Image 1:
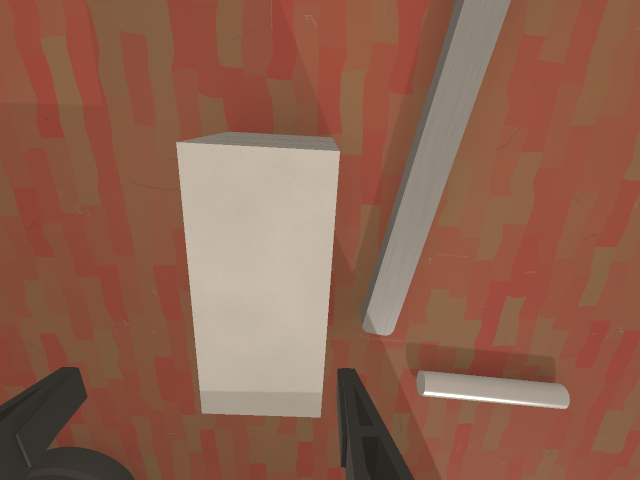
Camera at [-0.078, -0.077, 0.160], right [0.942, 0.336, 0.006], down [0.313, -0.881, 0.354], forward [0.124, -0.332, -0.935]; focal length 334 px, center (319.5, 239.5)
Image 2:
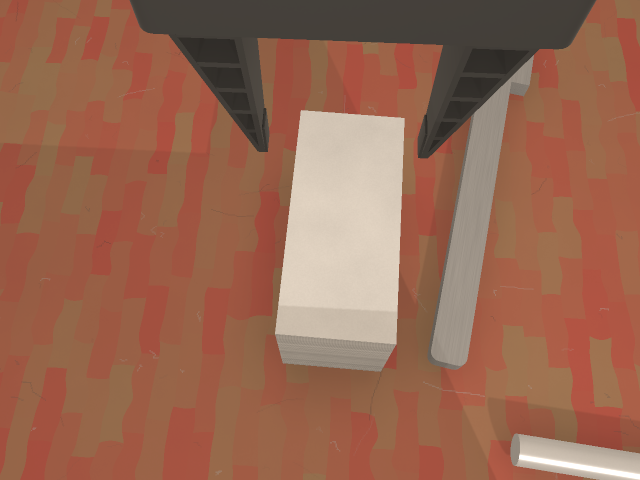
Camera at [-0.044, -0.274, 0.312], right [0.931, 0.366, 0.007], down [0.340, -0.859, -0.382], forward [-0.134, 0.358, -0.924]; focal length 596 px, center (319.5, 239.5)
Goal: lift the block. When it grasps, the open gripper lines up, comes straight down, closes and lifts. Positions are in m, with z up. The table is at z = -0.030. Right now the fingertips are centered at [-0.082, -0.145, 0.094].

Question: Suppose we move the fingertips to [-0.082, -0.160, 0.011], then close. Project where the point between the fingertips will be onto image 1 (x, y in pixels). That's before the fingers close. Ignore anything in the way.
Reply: [254, 279]

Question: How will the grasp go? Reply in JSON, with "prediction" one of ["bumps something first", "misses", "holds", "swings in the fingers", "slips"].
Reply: {"prediction": "bumps something first"}
